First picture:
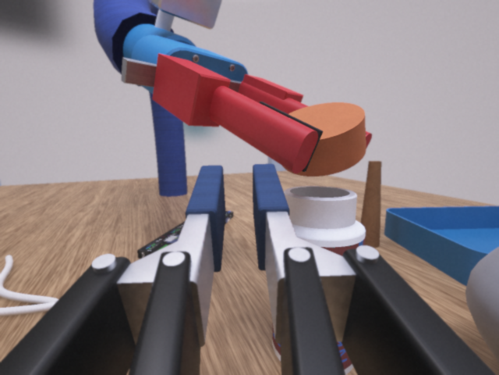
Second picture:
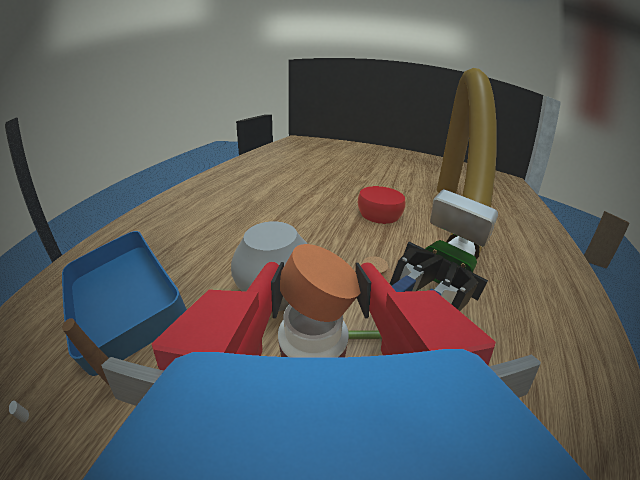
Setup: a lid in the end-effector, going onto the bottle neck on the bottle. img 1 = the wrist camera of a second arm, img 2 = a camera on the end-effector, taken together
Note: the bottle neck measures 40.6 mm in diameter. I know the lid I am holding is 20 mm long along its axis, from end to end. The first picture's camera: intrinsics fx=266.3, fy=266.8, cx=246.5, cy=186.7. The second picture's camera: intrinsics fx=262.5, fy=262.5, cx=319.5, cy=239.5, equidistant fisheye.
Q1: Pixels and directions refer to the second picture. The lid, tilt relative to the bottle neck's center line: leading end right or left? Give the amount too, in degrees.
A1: Left, 28 degrees
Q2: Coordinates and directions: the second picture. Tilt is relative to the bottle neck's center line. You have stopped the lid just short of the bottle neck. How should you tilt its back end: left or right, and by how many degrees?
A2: Left, 28°
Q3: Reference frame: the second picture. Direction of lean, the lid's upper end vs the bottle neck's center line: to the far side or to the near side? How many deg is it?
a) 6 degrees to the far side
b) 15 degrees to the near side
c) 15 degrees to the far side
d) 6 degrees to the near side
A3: a
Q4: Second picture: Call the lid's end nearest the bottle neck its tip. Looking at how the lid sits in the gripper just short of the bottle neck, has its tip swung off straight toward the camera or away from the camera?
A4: Its tip has swung 6° toward the camera.
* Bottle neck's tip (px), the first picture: (319, 191)
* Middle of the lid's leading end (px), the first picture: (321, 153)
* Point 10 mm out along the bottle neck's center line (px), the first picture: (319, 174)
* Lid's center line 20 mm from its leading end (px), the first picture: (316, 120)
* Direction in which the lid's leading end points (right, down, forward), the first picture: [0.27, 0.80, 0.54]
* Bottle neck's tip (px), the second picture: (313, 315)
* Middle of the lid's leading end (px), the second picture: (312, 293)
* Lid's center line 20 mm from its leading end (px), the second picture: (328, 269)
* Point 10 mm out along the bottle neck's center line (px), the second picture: (313, 305)
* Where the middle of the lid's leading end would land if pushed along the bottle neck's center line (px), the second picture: (312, 315)
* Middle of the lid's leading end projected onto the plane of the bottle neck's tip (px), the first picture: (319, 191)
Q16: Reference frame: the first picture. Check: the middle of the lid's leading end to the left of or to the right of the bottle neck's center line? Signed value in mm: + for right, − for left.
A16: 0.4
